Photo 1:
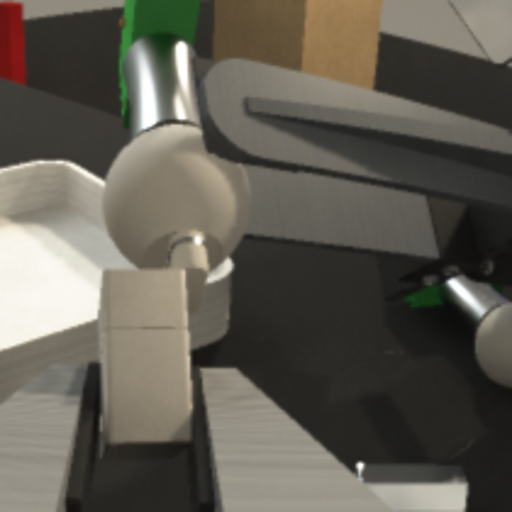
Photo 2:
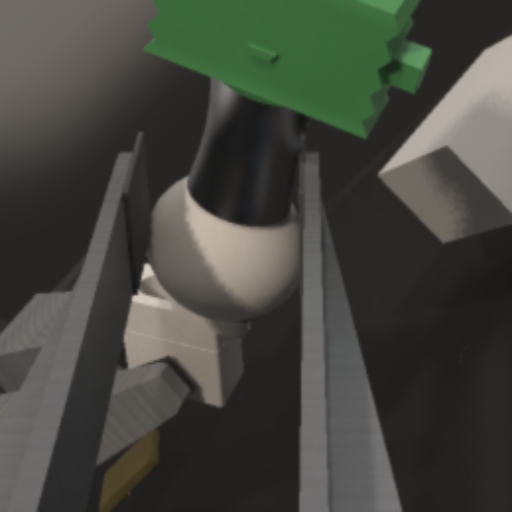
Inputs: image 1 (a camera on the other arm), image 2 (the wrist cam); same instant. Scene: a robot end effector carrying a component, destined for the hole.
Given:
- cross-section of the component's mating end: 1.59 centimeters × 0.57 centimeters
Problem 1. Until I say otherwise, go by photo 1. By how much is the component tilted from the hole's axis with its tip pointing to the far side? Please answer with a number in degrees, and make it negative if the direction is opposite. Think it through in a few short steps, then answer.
Tip at [187, 292]
50 mm back along its center line: [162, 88]
If it were straight, that would be at [172, 47]
The difference has a component of 34.0 px to the far side
At about 2.79 px/mm, that's 34.0 / 2.79 = 12.2 mm
Its rear end leans asin(12.2 / 50) = 14° that way, so its tip points to the near side
Final answer: -14
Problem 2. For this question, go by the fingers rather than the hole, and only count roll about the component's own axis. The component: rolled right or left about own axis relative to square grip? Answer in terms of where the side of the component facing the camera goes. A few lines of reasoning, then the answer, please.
Across its tip, its midline runs from [171, 293] to [203, 292]
Square in the fingers, that would run from [173, 290] to [201, 295]
So it's rolled about 20° left
Final answer: left
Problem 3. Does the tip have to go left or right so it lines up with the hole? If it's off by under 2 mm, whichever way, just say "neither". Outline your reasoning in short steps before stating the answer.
Tip at [187, 292], hole at [137, 293]
Gap along the axis ≈ 3.8 mm
Pushed straight in, it lands at [188, 314]
Its miss has a component of 49.7 px right
Scale that way ≈ 6.32 px/mm
Offset = 49.7 / 6.32 = 7.9 mm
Final answer: left
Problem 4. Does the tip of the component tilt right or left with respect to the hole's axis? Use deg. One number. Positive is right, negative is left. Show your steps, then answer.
Tip at [187, 292]
50 mm back along its center line: [162, 88]
If it were straight, that would be at [172, 47]
The difference has a component of 11.4 px left
At about 5.04 px/mm, that's 11.4 / 5.04 = 2.3 mm
Its rear end leans asin(2.3 / 50) = 3° that way, so its tip points right
Final answer: 3
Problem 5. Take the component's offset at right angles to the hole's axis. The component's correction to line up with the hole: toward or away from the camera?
Toward
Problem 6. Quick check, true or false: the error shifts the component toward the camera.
False
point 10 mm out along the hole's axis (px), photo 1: [135, 232]
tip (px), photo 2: [209, 318]
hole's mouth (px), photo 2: [177, 290]
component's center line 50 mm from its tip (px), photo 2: [259, 109]
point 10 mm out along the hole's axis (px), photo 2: [173, 251]
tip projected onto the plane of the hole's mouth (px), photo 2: [210, 333]
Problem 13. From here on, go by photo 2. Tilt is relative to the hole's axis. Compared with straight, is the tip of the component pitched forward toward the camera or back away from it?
The tip is pitched back away from the camera.
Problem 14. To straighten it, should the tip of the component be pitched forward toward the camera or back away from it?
The tip should be pitched forward toward the camera.
